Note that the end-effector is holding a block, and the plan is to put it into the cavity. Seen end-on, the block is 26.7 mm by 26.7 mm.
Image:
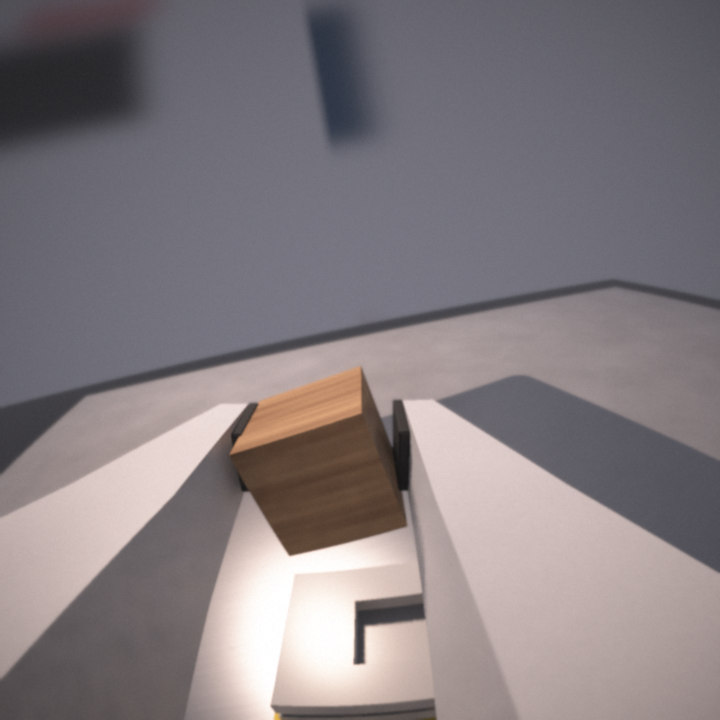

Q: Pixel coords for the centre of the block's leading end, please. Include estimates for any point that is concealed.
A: [348, 505]
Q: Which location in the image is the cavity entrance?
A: [395, 627]
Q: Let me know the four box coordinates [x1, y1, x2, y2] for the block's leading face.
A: [289, 460, 407, 556]
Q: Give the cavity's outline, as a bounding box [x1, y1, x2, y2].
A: [353, 591, 443, 665]
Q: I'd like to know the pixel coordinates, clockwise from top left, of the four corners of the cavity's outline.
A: [354, 600], [432, 591], [443, 655], [353, 665]
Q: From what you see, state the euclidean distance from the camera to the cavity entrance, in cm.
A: 14.4 cm
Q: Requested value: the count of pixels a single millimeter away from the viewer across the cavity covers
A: 2.3
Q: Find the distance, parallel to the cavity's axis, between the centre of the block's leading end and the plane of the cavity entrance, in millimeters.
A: 59 mm
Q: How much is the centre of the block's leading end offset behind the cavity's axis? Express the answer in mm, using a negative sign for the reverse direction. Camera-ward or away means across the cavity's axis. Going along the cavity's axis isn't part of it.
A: -4
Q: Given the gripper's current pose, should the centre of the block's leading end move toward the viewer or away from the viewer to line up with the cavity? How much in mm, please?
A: Away, 4 mm
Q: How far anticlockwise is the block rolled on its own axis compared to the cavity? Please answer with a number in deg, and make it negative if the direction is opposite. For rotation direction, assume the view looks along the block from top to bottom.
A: +1
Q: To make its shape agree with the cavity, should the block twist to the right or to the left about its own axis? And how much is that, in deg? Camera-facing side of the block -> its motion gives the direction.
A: Left, 1 degree
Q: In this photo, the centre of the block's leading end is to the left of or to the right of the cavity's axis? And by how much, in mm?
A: Left, 6 mm
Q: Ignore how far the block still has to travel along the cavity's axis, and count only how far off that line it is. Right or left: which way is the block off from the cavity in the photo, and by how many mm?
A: Left, 6 mm
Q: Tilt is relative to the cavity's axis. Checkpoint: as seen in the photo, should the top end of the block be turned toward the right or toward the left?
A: right
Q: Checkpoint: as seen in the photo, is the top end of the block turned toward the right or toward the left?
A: left
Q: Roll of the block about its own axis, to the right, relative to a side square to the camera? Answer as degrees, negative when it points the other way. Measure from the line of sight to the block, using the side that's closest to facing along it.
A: -16
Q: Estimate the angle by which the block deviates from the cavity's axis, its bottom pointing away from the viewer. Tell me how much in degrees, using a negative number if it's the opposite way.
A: -2
